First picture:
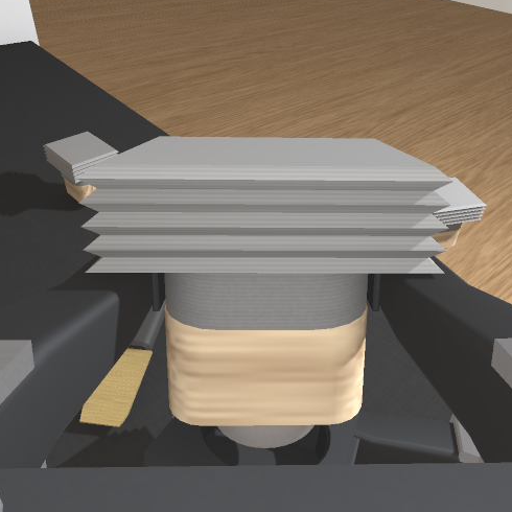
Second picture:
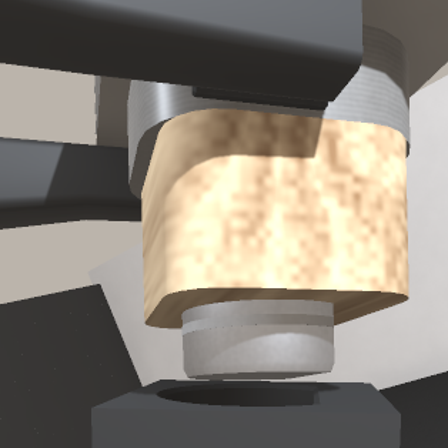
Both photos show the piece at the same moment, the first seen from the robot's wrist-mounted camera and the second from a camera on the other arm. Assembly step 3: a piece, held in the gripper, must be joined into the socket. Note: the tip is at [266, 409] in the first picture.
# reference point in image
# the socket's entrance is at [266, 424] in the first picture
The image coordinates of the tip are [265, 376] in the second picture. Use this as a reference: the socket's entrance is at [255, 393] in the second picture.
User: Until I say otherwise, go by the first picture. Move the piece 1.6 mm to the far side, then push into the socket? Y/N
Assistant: No. That move goes the wrong way. Tilt the piece's back end 8° right, pivoting on its tip. Roll it 20° clockwise, as seen from its back end. Shift the piece 1.6 mm to the near side. Then slide it straight in.
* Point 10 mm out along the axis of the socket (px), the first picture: [272, 384]
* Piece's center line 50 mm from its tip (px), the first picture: [267, 187]
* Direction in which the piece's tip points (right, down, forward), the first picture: [-0.01, 0.97, 0.23]
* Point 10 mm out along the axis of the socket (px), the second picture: [255, 323]
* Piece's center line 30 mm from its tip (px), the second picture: [260, 171]
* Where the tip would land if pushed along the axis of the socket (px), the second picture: [265, 392]
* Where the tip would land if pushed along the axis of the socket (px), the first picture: [264, 418]
